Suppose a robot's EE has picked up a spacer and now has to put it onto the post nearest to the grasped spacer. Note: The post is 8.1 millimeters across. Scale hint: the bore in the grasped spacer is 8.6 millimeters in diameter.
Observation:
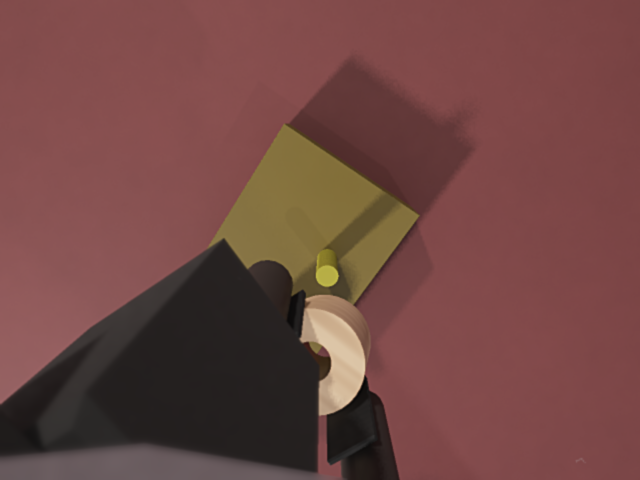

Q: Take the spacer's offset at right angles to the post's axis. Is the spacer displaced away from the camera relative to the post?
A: No
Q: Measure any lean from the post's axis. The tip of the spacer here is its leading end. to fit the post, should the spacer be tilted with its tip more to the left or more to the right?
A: left
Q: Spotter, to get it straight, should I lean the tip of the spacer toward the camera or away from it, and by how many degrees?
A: Toward the camera, 13°
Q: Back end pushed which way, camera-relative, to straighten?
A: Away from the camera.
